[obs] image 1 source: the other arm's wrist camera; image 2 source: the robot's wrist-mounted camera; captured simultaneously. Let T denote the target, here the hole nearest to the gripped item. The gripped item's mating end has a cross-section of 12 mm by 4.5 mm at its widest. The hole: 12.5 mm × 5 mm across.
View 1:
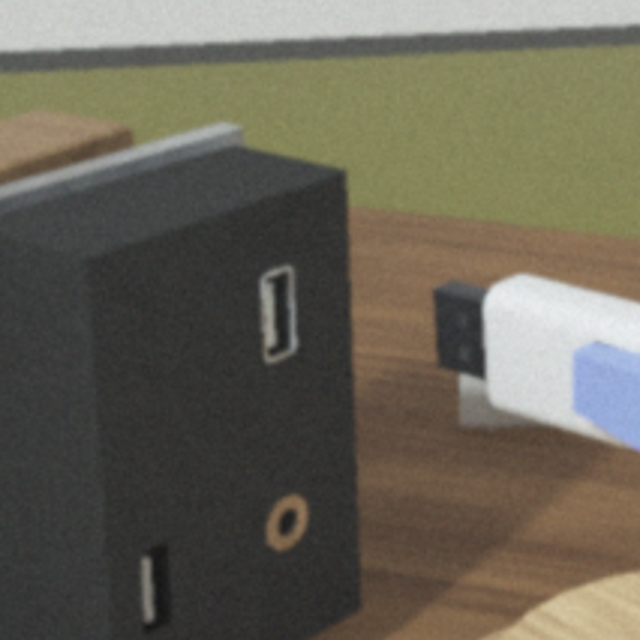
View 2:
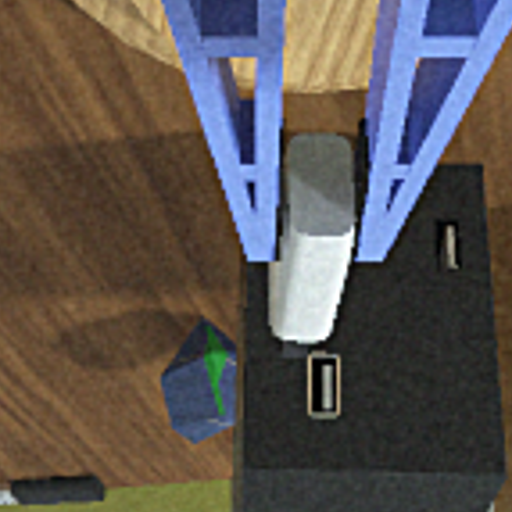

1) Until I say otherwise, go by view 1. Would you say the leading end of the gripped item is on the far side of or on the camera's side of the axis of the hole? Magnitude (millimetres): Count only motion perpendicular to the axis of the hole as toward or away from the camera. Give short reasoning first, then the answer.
View 1: tip at [444, 323], hole at [278, 314]
View 2: tip at [293, 328], hole at [323, 384]
Let g be the gap along the axis, d the offset away from view 1's camera, and s the offset downward in view 1
s ≈ -4.9 mm
In view 1 it looks 22.5 mm out along the axis: 0.74 g + 0.67 d + 0.01 s = 22.5
In view 2 it looks -6.6 mm across the axis (right is positive): -0.94 d + 0.33 s = -6.6
Solving: g = 25.7 mm, d = 5.3 mm
=> Far side, 5.3 mm
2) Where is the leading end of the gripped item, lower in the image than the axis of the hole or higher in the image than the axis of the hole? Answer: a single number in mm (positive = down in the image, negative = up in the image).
-4.9
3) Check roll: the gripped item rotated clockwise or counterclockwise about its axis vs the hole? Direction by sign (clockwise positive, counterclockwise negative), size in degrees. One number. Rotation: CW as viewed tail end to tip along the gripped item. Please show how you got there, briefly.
Across its tip, its midline runs from [442, 283] to [447, 362]
Matched to the hole, that would run from [443, 283] to [446, 362]
So it's rolled about 2° counterclockwise
=> -2
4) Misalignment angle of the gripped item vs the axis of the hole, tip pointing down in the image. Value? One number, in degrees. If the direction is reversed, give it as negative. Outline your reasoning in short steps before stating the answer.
Tip at [444, 323]
20 mm back along its center line: [552, 353]
If it were straight, that would be at [557, 352]
The difference has a component of 2.0 px down in the image
At about 7.36 px/mm, that's 2.0 / 7.36 = 0.3 mm
Its tail end leans asin(0.3 / 20) = 1° that way, so its tip points up in the image
=> -1
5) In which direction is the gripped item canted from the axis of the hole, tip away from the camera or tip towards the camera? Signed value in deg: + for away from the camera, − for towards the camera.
3
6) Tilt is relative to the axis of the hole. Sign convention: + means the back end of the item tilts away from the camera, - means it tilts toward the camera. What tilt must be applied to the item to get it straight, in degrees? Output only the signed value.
+3
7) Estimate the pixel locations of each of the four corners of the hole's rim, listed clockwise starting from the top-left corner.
[264, 278], [289, 269], [292, 349], [268, 359]
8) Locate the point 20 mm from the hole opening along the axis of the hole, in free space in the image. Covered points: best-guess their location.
[382, 342]
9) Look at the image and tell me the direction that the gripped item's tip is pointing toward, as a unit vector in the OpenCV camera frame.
[-0.81, -0.16, 0.56]
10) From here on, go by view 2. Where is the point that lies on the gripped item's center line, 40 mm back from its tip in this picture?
[319, 191]
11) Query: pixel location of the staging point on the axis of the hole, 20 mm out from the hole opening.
[330, 334]
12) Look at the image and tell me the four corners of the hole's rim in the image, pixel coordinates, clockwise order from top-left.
[311, 356], [336, 356], [336, 414], [310, 413]
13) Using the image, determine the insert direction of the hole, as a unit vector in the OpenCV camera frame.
[0.00, 0.44, 0.90]
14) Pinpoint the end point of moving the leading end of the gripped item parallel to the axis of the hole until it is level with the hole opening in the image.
[288, 393]
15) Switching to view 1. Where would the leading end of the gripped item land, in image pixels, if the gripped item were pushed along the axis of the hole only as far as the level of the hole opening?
[311, 288]
